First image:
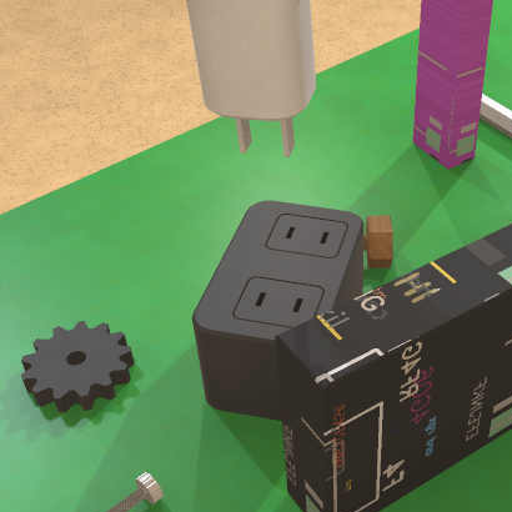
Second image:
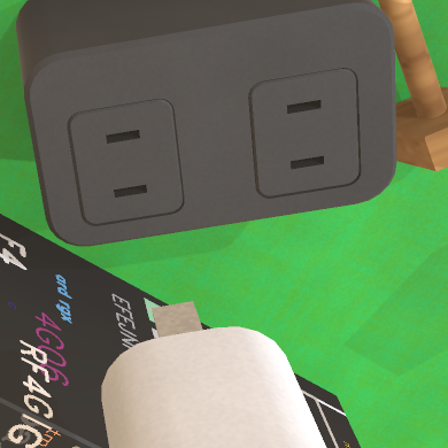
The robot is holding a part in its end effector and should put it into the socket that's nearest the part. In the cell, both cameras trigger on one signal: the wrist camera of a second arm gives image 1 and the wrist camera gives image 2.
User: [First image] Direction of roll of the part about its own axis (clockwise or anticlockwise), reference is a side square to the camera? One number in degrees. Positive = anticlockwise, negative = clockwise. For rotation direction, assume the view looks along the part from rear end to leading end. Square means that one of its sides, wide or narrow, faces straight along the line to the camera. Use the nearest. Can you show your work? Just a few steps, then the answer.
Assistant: Across its leading end, its midline runs from [243, 147] to [292, 151]
Square to the camera, that would run from [242, 152] to [292, 147]
So it's rolled about 19° clockwise
Answer: -19

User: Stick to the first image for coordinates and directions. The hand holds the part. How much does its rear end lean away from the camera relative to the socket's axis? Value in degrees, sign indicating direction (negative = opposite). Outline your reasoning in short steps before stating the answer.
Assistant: Leading end at [267, 149]
30 mm back along its center line: [255, 51]
If it were straight, that would be at [260, 51]
The difference has a component of 0.6 px further from the camera
At about 1.81 px/mm, that's 0.6 / 1.81 = 0.3 mm
Its rear end leans asin(0.3 / 30) = 1° that way, so its leading end points nearer to the camera
Answer: 1

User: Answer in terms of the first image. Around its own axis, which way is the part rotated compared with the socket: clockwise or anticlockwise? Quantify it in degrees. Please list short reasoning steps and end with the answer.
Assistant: Across its leading end, its midline runs from [243, 147] to [292, 151]
Matched to the socket, that would run from [243, 147] to [292, 152]
So it's rolled about 1° anticlockwise
Answer: Anticlockwise, 1°

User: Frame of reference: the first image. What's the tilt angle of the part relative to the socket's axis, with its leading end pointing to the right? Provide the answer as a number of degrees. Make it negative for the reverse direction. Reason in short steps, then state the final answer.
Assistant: Leading end at [267, 149]
30 mm back along its center line: [255, 51]
If it were straight, that would be at [260, 51]
The difference has a component of 5.0 px to the left
At about 3.89 px/mm, that's 5.0 / 3.89 = 1.3 mm
Its rear end leans asin(1.3 / 30) = 2° that way, so its leading end points to the right
Answer: 2
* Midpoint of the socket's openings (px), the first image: [279, 302]
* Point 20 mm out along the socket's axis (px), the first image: [275, 255]
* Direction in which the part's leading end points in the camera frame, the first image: [0.01, 0.74, 0.67]
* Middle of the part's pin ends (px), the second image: [178, 342]
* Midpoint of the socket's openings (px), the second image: [126, 164]
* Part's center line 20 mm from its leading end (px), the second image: [202, 426]
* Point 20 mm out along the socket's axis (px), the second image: [141, 213]
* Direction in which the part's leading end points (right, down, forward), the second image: [0.00, -0.38, 0.92]
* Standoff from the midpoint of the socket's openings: 59.1 mm
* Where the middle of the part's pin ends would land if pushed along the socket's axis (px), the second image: [126, 164]
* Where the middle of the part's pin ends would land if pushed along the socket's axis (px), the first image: [279, 302]
